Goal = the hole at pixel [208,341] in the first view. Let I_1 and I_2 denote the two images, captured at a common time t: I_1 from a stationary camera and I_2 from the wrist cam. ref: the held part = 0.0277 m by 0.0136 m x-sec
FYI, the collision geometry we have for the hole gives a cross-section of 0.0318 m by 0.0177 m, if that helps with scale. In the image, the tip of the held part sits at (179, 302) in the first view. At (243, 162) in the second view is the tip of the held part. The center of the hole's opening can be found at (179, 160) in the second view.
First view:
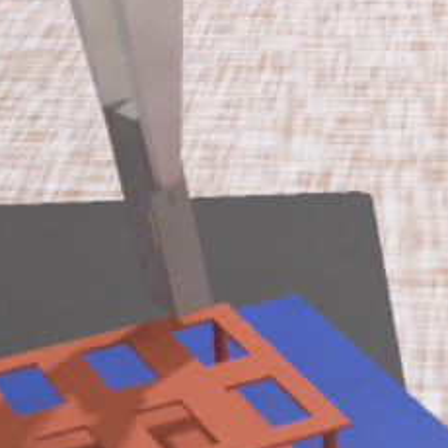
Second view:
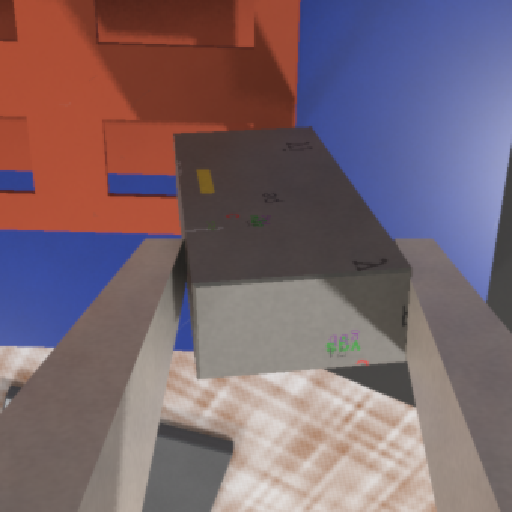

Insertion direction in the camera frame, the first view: [0.03, 0.85, 0.53]
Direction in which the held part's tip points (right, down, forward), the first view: [0.18, 0.88, 0.43]
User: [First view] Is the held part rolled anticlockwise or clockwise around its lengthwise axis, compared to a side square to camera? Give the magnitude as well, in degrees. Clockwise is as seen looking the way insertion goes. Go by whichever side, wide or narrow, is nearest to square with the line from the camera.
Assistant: Anticlockwise, 20°
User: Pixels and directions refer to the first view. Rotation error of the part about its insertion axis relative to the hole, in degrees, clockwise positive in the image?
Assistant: -2
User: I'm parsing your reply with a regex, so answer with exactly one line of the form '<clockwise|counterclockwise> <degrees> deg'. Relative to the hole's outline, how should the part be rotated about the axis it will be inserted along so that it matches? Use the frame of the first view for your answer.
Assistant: clockwise 2 deg
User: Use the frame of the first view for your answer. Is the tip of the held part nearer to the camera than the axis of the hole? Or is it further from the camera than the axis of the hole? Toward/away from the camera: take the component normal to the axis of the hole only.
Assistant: Further
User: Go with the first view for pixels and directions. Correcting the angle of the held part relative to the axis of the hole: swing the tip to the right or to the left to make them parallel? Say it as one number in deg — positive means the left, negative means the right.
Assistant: 8
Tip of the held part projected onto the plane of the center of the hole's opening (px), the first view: (181, 327)
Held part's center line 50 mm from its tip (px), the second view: (279, 258)
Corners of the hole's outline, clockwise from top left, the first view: (167, 329), (213, 317), (251, 354), (204, 367)
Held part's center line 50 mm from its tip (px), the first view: (149, 167)
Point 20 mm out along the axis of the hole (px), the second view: (167, 199)
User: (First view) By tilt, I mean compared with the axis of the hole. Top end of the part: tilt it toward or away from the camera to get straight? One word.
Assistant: toward
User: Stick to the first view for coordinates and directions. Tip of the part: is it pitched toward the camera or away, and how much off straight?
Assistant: Toward, 6°
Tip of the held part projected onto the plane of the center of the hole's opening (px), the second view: (246, 143)
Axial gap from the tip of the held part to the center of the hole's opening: 10.3 mm
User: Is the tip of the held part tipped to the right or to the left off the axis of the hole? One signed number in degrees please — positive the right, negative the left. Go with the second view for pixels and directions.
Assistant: -8
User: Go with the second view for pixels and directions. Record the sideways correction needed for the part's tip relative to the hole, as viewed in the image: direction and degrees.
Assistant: Right, 8°
